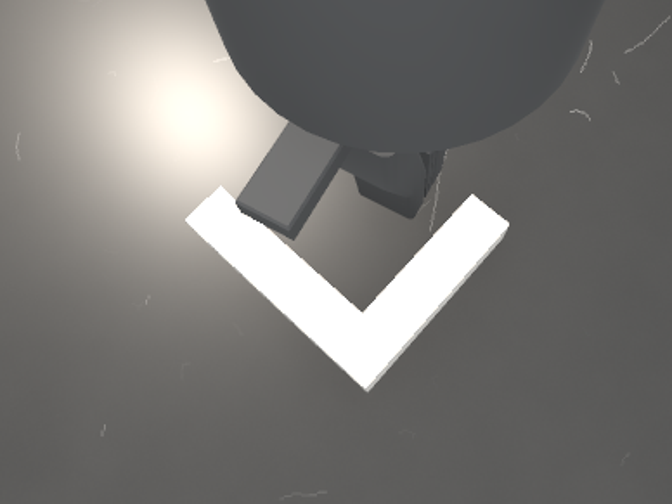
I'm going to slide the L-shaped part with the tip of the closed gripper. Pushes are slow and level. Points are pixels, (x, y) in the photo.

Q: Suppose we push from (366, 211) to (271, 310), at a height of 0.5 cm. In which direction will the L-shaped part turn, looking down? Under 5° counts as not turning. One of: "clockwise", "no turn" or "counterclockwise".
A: counterclockwise
